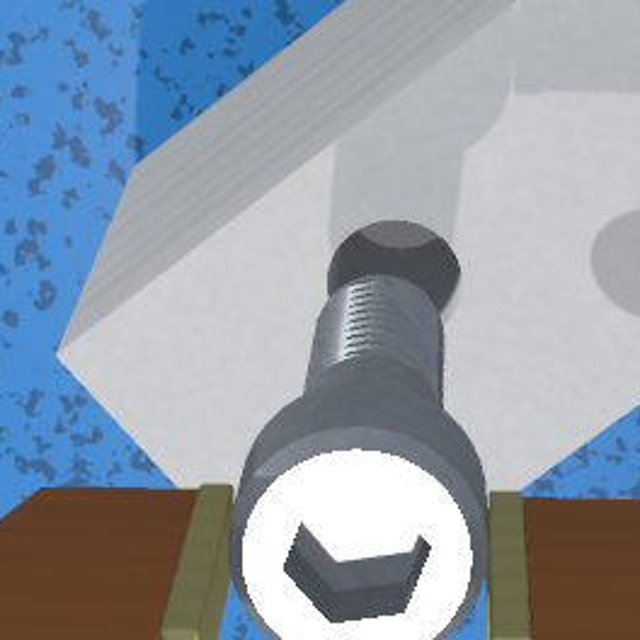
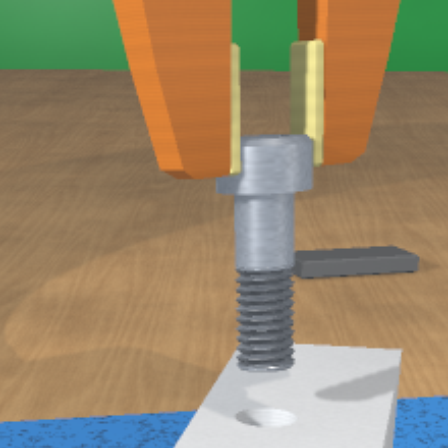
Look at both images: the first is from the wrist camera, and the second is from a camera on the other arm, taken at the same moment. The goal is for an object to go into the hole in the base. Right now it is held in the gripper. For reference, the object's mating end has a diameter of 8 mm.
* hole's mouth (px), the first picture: [394, 283]
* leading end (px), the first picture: [380, 333]
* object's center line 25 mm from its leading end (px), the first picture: [361, 518]
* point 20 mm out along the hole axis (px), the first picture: [383, 434]
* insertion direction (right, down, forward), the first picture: [0.00, -0.24, 0.97]
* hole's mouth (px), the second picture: [266, 417]
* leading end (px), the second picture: [265, 366]
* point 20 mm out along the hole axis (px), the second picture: [273, 270]
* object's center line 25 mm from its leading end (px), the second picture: [264, 171]
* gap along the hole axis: 7.3 mm
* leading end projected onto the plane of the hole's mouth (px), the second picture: [263, 418]
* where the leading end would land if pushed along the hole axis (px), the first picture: [384, 284]
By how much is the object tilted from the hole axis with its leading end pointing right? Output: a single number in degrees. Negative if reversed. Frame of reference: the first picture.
+0.4
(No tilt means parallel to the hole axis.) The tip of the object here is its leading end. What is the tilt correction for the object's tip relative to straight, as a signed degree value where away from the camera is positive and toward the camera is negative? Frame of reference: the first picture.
-4.5°
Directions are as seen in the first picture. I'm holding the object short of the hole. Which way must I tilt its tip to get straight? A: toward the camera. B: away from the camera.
A
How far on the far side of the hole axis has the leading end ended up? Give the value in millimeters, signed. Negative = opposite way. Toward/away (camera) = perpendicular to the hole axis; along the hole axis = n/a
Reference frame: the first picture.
+0.1
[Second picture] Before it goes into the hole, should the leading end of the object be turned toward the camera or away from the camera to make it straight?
away
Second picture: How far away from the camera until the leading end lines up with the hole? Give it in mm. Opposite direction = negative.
+0.5
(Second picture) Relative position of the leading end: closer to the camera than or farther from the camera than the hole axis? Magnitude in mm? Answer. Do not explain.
closer, 0.5 mm
